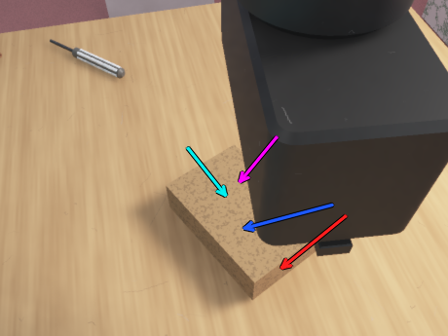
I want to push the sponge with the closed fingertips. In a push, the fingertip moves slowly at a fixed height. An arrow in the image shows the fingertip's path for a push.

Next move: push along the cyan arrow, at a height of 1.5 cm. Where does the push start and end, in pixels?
From (188, 148) to (225, 195)

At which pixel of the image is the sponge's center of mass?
(242, 216)

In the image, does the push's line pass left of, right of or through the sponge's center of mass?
Through it

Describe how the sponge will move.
It slides along with almost no turn.
